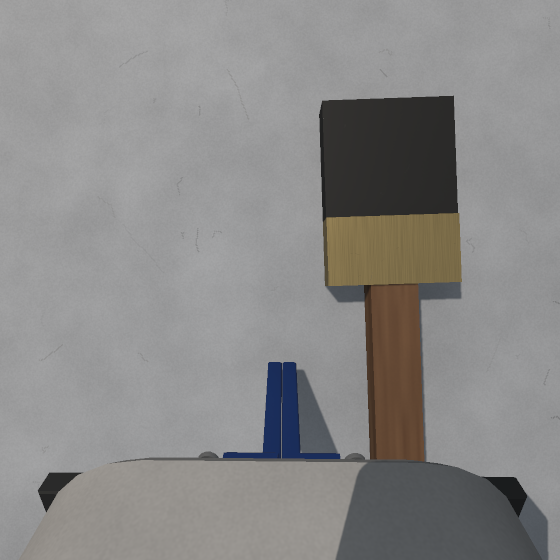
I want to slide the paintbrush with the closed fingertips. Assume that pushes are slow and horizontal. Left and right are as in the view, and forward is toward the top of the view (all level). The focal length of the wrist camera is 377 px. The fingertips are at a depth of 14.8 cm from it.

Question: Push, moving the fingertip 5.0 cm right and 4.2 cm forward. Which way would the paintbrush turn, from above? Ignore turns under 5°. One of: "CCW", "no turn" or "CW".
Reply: no turn

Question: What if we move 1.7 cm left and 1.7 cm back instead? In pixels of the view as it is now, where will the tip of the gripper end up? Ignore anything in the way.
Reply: (238, 414)

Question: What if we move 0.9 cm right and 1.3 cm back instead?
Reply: (303, 405)

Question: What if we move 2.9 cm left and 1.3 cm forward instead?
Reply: (208, 339)

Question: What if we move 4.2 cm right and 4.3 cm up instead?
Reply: (434, 408)
